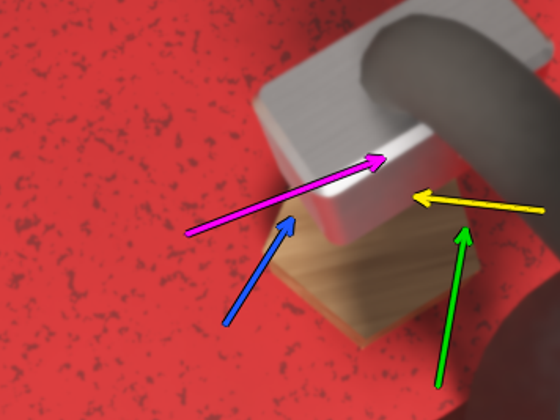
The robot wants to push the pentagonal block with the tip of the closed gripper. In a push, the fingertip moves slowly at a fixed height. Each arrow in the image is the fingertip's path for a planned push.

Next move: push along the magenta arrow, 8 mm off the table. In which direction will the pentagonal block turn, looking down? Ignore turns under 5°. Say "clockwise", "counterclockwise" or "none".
clockwise
